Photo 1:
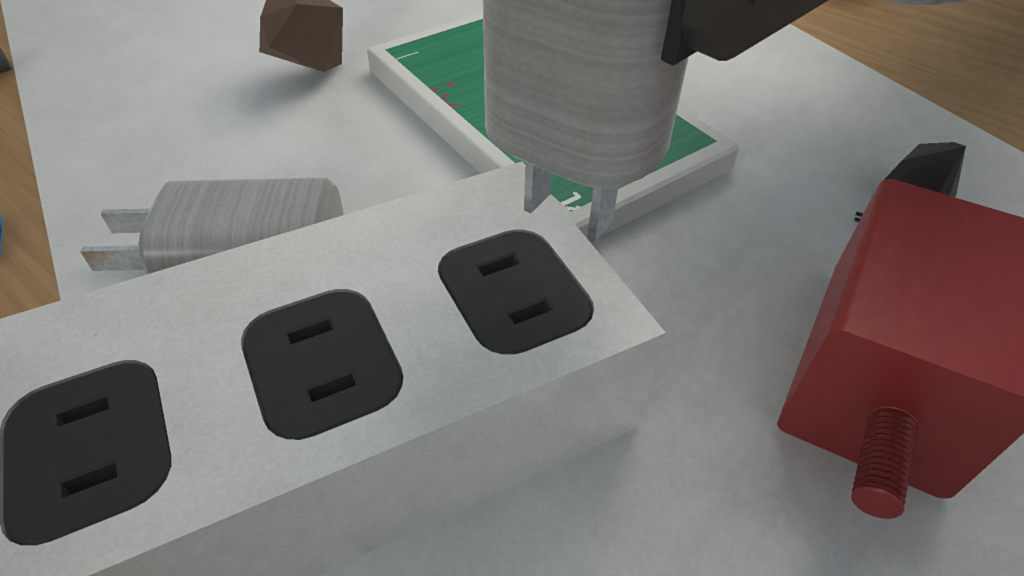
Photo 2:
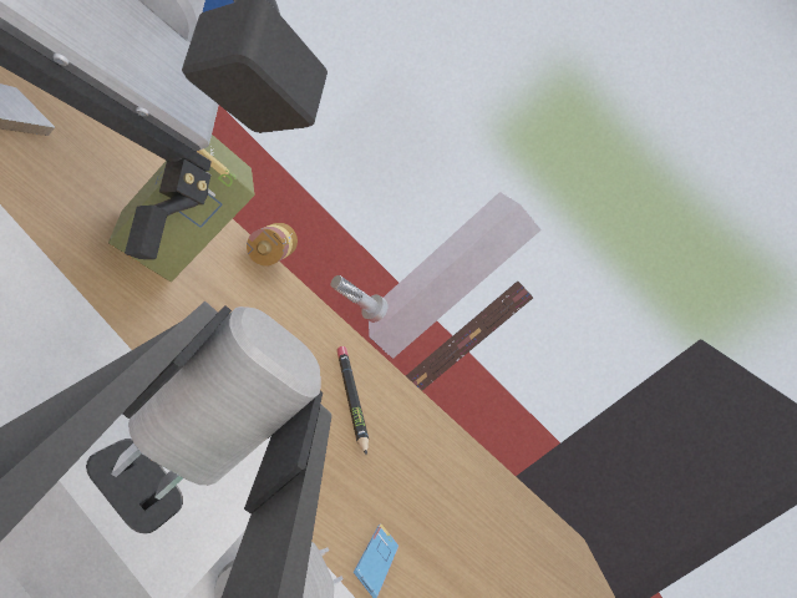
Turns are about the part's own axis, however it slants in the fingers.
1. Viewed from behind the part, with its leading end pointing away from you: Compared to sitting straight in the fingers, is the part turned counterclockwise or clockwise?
Counterclockwise
